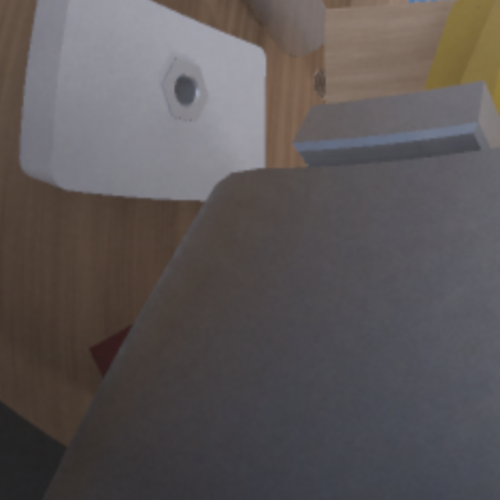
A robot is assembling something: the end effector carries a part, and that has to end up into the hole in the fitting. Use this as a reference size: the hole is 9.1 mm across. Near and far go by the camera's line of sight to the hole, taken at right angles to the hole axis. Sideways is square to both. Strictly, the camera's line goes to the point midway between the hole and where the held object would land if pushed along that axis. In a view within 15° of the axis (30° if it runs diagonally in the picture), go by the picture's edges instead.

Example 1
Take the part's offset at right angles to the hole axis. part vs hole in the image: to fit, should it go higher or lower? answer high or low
low
